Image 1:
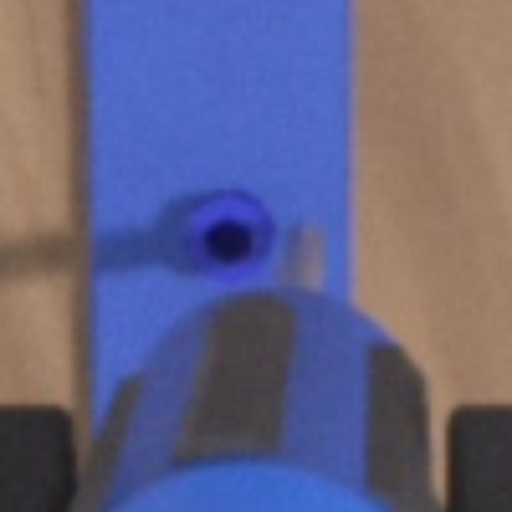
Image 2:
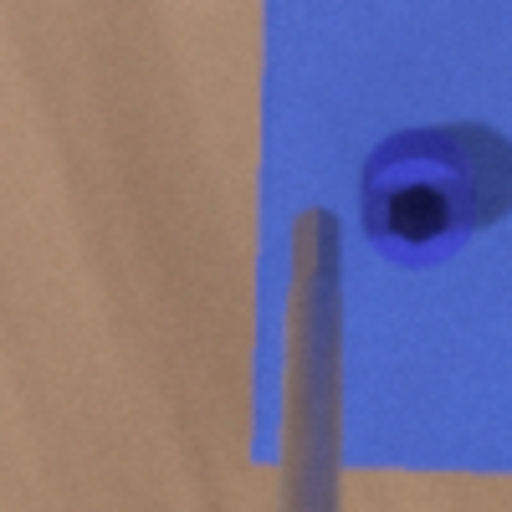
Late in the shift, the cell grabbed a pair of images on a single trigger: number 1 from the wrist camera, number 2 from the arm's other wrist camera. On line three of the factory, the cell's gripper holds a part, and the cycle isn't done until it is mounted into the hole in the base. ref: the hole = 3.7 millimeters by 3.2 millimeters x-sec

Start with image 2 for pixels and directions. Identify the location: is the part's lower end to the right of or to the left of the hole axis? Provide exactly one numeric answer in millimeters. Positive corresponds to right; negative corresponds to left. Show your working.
Tip at (317, 229), hole at (418, 214)
Gap along the axis ≈ 1.5 mm
Pushed straight in, it lands at (317, 218)
Its miss has a component of 100.8 px left
Scale that way ≈ 18.4 px/mm
Offset = 100.8 / 18.4 = 5.5 mm
So: -5.5
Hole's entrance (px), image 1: (228, 241)
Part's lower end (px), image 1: (304, 238)
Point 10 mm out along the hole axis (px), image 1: (223, 264)
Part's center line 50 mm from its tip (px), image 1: (285, 378)
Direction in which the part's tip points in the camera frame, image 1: [0.01, -0.24, 0.97]
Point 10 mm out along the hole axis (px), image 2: (419, 288)
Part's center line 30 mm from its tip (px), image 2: (309, 477)
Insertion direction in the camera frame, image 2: [0.03, -0.58, 0.81]
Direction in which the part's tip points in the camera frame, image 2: [0.03, -0.58, 0.81]
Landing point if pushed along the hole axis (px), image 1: (304, 234)
